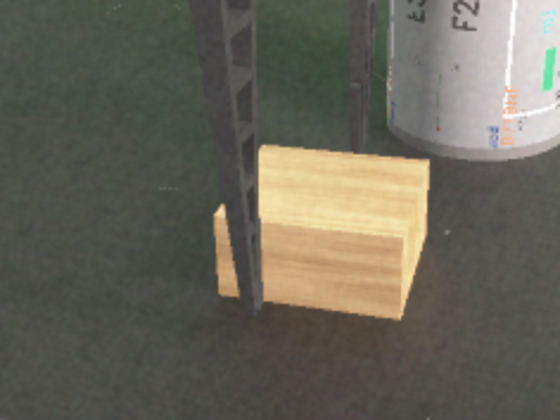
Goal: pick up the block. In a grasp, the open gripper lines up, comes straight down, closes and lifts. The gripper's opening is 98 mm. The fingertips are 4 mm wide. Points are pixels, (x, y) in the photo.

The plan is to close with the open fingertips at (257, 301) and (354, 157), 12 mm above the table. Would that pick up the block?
Yes.
